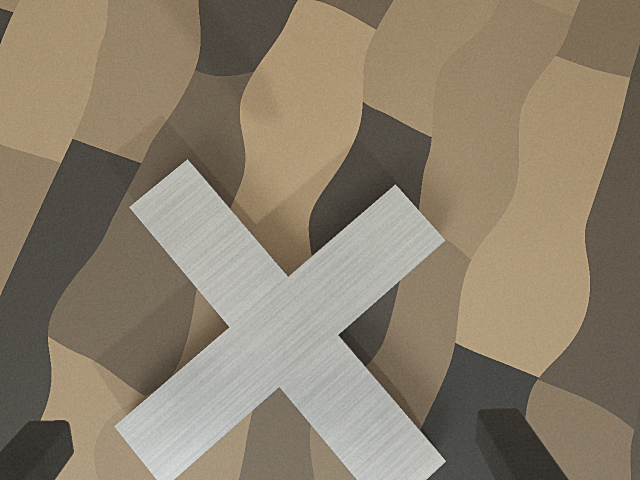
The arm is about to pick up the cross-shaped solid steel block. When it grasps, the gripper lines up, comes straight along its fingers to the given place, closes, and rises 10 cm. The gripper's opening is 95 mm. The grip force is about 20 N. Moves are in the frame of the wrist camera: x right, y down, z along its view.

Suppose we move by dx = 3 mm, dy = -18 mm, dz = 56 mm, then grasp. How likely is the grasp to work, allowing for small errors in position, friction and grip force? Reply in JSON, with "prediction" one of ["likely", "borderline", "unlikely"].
{"prediction": "borderline"}

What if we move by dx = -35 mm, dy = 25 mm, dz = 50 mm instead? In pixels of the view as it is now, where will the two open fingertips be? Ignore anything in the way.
(41, 453) and (325, 445)
